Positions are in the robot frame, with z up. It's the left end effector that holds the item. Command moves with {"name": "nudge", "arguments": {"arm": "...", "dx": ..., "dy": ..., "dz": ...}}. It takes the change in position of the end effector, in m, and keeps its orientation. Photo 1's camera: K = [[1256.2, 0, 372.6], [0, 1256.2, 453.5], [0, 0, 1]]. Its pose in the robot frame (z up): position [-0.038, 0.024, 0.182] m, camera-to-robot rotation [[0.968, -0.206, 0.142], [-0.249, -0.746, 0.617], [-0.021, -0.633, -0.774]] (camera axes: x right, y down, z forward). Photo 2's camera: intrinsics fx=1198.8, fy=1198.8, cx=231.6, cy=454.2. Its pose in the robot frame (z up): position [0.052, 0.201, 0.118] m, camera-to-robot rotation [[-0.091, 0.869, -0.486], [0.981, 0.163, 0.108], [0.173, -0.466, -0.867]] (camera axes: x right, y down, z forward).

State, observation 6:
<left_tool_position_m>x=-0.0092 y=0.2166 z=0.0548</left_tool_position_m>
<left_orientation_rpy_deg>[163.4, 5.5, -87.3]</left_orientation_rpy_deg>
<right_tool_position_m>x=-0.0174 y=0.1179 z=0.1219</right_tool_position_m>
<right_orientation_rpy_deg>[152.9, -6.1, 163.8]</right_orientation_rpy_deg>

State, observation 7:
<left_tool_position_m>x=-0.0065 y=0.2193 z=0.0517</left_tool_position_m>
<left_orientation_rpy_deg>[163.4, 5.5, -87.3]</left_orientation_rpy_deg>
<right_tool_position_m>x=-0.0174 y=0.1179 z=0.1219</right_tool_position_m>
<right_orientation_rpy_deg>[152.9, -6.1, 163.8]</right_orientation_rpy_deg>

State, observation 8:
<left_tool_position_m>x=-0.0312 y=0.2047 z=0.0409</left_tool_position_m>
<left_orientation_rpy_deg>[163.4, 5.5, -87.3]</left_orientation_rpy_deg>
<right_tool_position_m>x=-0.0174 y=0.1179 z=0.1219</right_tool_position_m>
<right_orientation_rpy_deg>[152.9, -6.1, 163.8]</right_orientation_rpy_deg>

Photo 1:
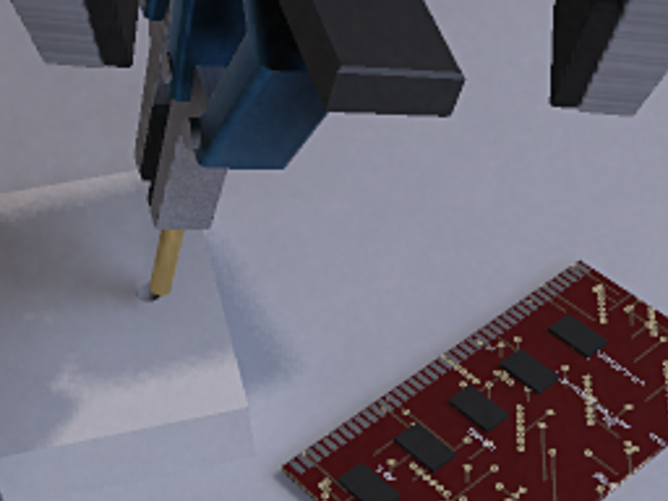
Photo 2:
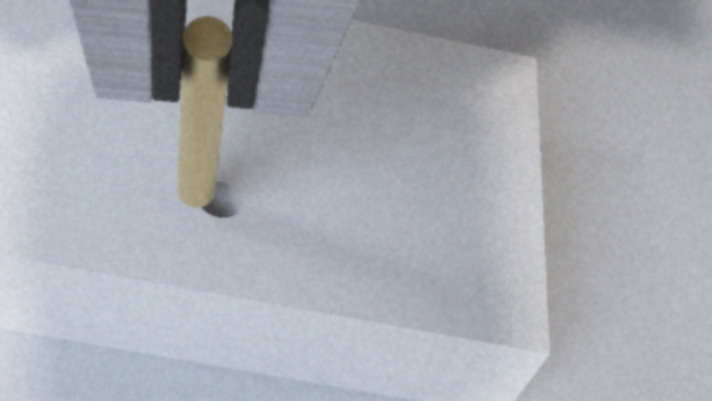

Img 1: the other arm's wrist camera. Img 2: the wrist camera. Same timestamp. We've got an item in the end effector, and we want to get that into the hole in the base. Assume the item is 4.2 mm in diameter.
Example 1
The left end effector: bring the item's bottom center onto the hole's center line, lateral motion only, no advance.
{"name": "nudge", "arguments": {"arm": "left", "dx": -0.0022, "dy": 0.0030, "dz": 0.0000}}
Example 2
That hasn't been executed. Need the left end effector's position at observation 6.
x=-0.0092 y=0.2166 z=0.0548
